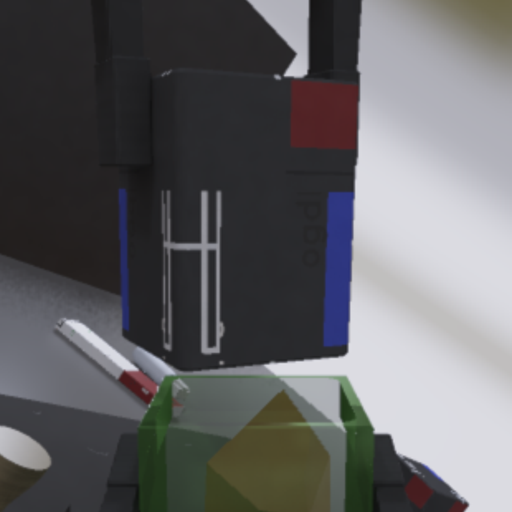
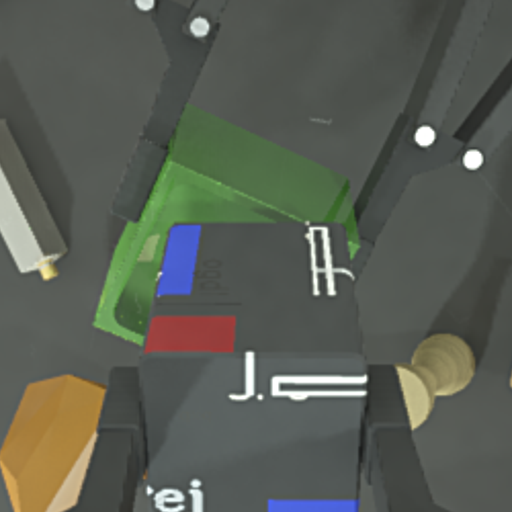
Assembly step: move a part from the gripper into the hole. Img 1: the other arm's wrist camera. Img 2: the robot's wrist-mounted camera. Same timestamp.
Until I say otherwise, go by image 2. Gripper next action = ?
Roll the part 26 degrees clockwise, as seen from its back end. Move the part 0.0091 m left and 0.0056 m farther from the camera. Then push it straight in.
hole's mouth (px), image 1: [256, 397]
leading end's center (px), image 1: [230, 346]
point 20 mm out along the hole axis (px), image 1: [256, 321]
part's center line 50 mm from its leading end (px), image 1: [232, 134]
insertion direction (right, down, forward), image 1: [0.00, 0.98, 0.20]
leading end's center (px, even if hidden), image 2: [257, 299]
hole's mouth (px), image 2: [222, 287]
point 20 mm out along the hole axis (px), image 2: [219, 326]
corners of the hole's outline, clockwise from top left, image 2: [177, 177], [343, 251], [263, 385], [107, 321]
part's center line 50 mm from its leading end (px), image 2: [253, 415]
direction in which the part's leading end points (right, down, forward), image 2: [0.02, -0.49, 0.87]
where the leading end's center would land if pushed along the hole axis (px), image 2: [257, 270]
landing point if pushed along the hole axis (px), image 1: [231, 406]
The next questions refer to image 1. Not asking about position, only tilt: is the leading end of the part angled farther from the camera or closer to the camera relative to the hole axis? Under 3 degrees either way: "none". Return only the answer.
none
